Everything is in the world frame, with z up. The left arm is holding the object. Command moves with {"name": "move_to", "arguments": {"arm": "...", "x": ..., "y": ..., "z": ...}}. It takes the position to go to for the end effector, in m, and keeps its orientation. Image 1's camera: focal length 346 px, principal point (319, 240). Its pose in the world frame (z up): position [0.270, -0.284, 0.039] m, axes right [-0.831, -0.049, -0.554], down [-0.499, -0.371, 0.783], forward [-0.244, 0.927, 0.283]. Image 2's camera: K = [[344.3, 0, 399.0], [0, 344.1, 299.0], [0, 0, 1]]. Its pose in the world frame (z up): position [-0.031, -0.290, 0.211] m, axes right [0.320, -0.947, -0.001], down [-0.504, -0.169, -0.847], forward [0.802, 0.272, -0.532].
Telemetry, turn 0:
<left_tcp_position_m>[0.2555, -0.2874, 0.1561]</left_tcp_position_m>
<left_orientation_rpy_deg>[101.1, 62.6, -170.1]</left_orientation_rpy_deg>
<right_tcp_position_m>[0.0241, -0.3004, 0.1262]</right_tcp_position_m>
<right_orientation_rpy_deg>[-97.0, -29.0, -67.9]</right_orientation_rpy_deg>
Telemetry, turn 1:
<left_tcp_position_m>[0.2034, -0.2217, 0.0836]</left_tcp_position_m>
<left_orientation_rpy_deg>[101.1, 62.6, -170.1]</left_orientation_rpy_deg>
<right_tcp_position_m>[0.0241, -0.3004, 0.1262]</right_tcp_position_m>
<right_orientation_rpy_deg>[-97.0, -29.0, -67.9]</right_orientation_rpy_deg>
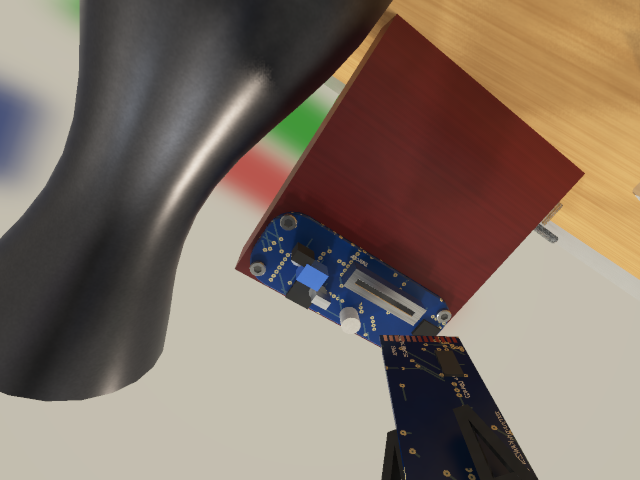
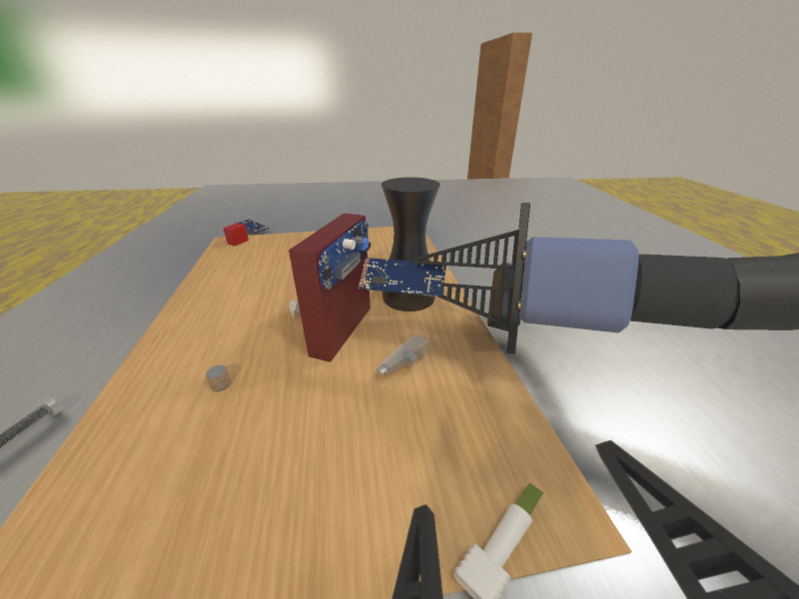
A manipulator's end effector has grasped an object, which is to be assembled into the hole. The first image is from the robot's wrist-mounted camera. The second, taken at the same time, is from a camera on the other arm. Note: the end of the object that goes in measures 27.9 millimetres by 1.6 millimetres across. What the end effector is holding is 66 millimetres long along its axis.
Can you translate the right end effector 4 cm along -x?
{"name": "move_to", "arguments": {"arm": "right", "x": -0.0159, "y": -0.3004, "z": 0.1262}}
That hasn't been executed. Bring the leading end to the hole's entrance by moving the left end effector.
{"name": "move_to", "arguments": {"arm": "left", "x": 0.2149, "y": -0.2068, "z": 0.0824}}
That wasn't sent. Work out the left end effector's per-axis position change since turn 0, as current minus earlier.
[-0.0521, 0.0657, -0.0725]
